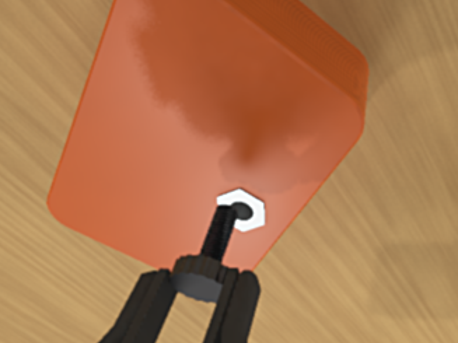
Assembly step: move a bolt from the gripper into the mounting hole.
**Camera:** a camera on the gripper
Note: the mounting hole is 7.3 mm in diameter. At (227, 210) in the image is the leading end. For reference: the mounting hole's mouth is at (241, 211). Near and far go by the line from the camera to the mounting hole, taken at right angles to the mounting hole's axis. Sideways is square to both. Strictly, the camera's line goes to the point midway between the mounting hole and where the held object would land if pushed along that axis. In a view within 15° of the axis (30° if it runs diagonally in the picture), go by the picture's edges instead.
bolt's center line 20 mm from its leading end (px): (205, 273)
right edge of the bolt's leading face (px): (238, 214)
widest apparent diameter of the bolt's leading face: 23 px
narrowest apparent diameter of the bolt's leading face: 12 px
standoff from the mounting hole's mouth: 10.6 mm
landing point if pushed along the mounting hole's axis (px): (236, 188)
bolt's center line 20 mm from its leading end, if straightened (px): (207, 260)

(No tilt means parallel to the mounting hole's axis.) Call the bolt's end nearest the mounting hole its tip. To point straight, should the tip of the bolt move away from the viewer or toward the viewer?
away

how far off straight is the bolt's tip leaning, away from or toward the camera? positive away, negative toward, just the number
-16.0°

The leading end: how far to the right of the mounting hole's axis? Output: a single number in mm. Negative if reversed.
-3.4

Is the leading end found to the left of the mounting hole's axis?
yes

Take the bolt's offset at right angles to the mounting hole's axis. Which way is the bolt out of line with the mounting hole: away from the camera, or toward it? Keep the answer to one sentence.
It is out of line toward the camera.
